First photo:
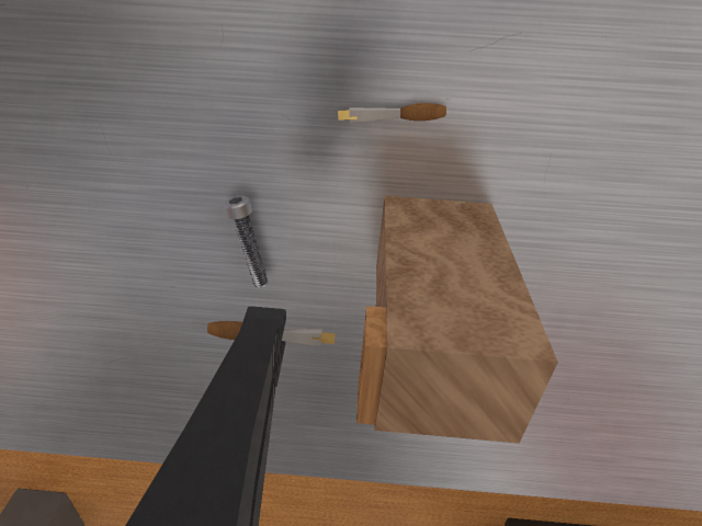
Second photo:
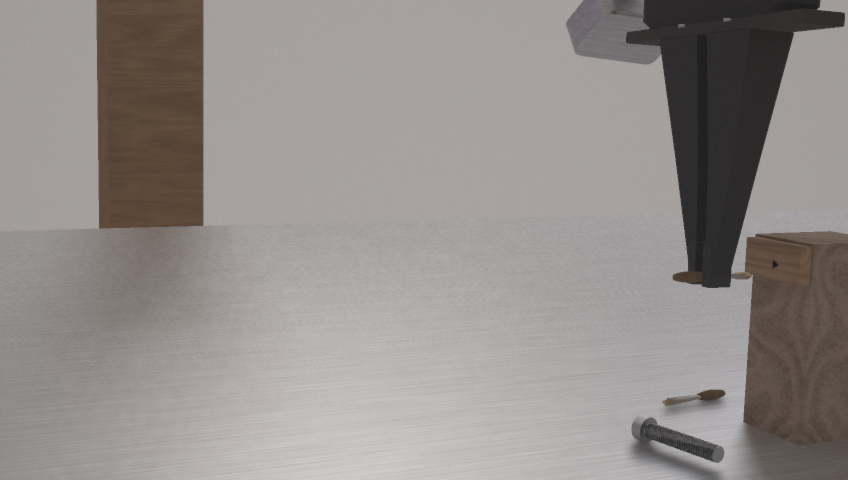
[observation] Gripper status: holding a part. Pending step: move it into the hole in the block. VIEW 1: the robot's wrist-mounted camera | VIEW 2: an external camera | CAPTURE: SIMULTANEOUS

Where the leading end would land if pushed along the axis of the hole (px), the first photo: (362, 341)
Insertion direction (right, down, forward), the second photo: [0.91, -0.03, 0.41]
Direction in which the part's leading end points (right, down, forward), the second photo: [0.92, 0.00, 0.39]
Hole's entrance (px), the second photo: (774, 264)
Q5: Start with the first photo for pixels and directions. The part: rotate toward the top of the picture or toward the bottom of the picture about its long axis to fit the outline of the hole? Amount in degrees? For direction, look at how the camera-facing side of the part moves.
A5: Hard to tell from this view: somewhere between 2 degrees down and 35 degrees down. A closer look or another angle would help.
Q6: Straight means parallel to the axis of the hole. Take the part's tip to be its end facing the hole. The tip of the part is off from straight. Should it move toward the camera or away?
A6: toward
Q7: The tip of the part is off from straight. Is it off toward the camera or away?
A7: away
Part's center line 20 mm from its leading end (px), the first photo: (277, 334)
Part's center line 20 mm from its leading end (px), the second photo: (716, 276)
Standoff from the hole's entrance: 9.8 mm
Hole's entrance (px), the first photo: (361, 366)
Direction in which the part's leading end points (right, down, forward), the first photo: [1.00, 0.09, 0.00]
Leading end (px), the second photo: (749, 275)
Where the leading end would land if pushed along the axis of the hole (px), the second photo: (765, 274)
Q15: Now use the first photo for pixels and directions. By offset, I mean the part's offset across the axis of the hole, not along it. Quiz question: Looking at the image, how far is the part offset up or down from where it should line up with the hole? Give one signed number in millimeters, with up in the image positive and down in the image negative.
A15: +8.6 mm
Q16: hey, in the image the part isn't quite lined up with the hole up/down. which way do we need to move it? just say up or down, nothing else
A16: down
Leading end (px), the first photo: (334, 339)
